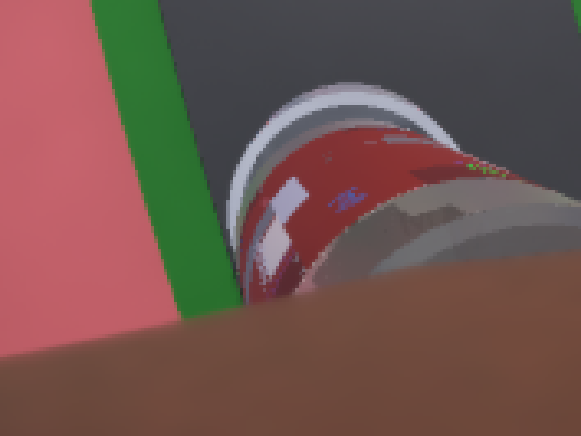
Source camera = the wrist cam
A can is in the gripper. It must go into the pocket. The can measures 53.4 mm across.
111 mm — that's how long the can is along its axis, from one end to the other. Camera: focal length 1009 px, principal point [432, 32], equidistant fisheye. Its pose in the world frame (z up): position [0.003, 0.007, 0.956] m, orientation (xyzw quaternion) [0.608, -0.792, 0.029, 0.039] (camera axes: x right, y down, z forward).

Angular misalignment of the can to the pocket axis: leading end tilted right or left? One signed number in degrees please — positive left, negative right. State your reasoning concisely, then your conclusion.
Leading end at [356, 240]
20 mm back along its center line: [374, 260]
If it were straight, that would be at [358, 260]
The difference has a component of 15.3 px right
At about 5.05 px/mm, that's 15.3 / 5.05 = 3.0 mm
Its back end leans asin(3.0 / 20) = 9° that way, so its leading end points left
Answer: +9
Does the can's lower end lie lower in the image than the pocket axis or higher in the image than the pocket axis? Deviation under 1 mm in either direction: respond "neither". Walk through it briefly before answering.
Leading end at [356, 240], pocket at [353, 216]
Gap along the axis ≈ 39.9 mm
Pushed straight in, it lands at [353, 208]
Its miss has a component of 8.4 px up in the image
Scale that way ≈ 3.82 px/mm
Offset = 8.4 / 3.82 = 2.2 mm
Answer: Higher
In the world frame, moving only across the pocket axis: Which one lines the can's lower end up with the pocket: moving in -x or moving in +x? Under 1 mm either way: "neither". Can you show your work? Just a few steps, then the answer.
Move right ≈ 0.0 mm, along [-0.26, -0.97, 0.00]
Move down in the image ≈ 2.2 mm, along [-0.97, 0.26, 0.00]
x: 0.0 × -0.26 + 2.2 × -0.97 = -2.1 mm
Answer: -x
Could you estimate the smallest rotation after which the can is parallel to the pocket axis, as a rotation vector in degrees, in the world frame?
[-8, 2, 0]
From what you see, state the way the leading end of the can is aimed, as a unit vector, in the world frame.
[0.04, 0.15, -0.99]
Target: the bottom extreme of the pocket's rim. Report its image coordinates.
[354, 324]
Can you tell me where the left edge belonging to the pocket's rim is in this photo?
[240, 217]
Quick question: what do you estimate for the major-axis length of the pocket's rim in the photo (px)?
225 px
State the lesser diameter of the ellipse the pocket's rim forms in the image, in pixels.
218 px
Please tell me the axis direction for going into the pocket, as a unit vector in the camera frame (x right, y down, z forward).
[-0.10, 0.00, 1.00]
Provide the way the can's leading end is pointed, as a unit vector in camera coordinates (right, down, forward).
[-0.25, 0.00, 0.97]
